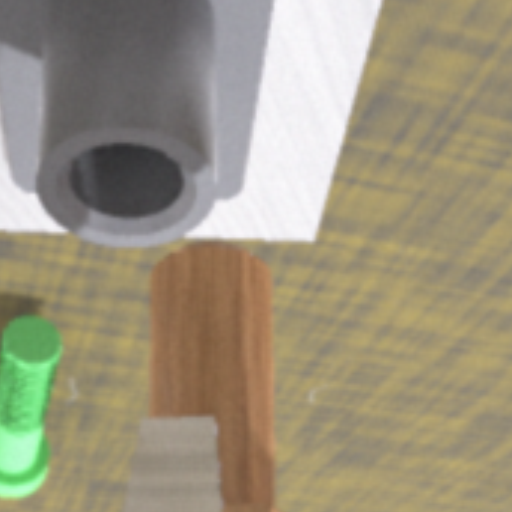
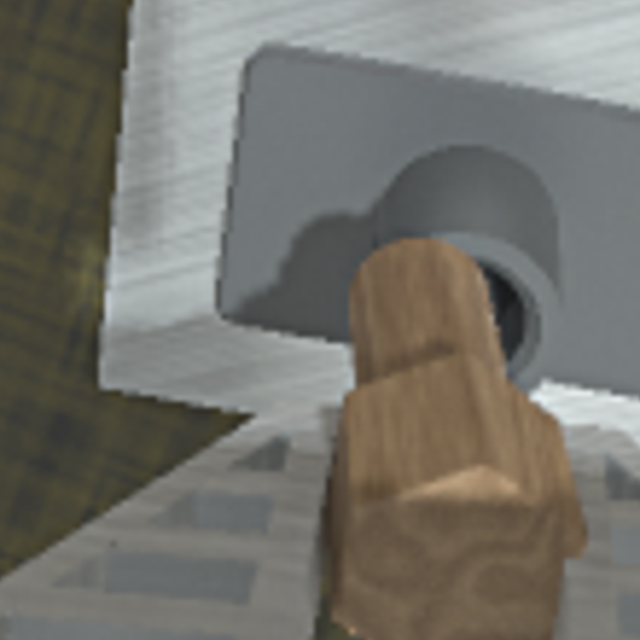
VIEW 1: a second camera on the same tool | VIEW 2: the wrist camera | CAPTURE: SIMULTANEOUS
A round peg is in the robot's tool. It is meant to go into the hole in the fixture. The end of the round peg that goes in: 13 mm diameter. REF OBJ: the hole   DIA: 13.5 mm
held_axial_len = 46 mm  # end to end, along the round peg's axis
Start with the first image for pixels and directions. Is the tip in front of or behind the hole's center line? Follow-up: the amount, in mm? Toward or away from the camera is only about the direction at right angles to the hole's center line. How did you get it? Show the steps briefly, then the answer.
The first image: tip at (210,264), hole at (126,192)
The second image: tip at (417,293), hole at (461,327)
Let g be the gap along the axis, d the offset away from the first image's camera, and s the offset to the right in the first image
s ≈ 9.5 mm
In the first image it looks 6.9 mm out along the axis: 0.78 g + 0.62 d - 0.03 s = 6.9
In the second image it looks -4.3 mm across the axis (right is positive): 1.0 d + 0.09 s = -4.3
Solving: g = 13.3 mm, d = -5.2 mm
Answer: 5.2 mm in front
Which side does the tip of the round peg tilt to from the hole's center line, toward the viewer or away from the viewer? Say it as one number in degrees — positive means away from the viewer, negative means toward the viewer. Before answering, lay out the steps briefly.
Tip at (210,264)
10 mm back along its center line: (211,351)
If it were straight, that would be at (211,345)
The difference has a component of 5.9 px away from the viewer
At about 4.91 px/mm, that's 5.9 / 4.91 = 1.2 mm
Its rear end leans asin(1.2 / 10) = 7° that way, so its tip points toward the viewer
Answer: -7
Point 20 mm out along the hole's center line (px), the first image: (122,342)
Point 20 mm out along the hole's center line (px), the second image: (455,424)
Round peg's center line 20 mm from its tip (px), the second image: (433,400)
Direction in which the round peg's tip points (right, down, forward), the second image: [0.06, -0.56, 0.83]
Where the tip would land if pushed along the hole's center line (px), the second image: (424,236)
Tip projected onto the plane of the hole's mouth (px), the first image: (209,163)
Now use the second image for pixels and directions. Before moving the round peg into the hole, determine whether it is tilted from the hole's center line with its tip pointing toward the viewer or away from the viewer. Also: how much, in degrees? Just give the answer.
0°
